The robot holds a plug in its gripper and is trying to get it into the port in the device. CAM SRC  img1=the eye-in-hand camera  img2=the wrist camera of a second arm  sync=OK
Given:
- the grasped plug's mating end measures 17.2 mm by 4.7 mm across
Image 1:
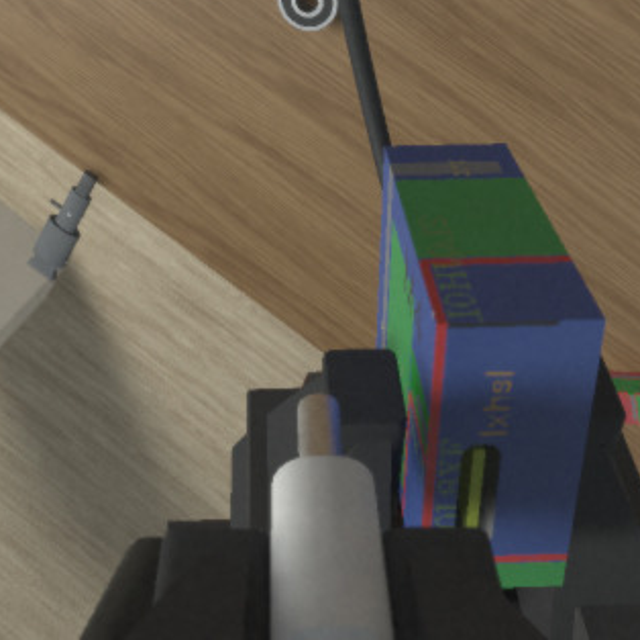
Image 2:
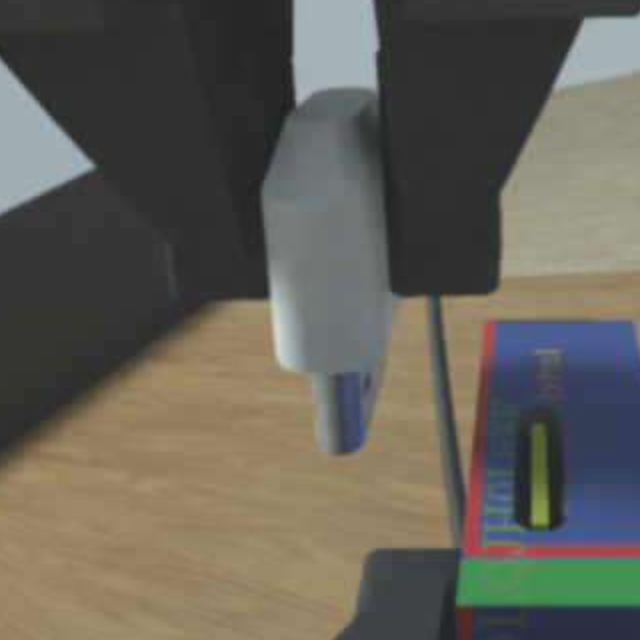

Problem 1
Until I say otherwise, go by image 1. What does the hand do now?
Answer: Move the plug 17.7 mm to the right and 12.3 mm further from the camera. Then push it straight in.
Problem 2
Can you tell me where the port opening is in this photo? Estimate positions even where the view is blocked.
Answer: [476, 497]
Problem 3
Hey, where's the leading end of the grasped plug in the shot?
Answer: [317, 448]
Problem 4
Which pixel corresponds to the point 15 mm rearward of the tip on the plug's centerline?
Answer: [324, 573]
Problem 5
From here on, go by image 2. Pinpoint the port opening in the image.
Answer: [539, 462]
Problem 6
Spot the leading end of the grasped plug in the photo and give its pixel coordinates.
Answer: [355, 403]
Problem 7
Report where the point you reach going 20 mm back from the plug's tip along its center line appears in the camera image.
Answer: [342, 228]
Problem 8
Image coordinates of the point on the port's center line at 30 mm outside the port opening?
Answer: [540, 165]
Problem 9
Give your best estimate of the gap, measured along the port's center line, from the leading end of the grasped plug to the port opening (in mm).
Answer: 0.2
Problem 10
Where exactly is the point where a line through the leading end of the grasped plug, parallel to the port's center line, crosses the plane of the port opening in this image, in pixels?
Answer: [355, 405]
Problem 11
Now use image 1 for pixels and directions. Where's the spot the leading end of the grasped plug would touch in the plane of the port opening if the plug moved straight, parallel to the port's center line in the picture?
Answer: [317, 447]
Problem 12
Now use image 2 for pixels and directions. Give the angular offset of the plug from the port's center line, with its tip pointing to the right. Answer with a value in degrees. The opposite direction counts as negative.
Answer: 1.3
